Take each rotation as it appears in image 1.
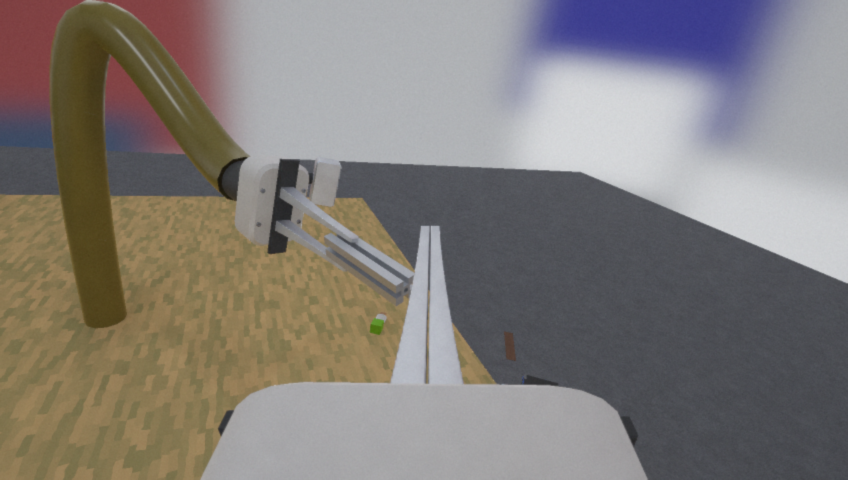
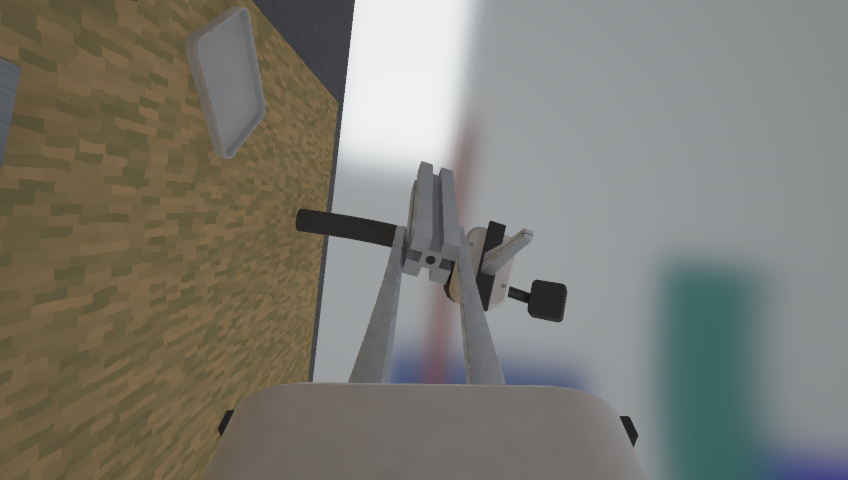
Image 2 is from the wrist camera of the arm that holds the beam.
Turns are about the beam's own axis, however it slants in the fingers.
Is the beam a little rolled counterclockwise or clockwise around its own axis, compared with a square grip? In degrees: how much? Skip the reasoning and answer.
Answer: 18.2° counterclockwise
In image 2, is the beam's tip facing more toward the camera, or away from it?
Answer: away
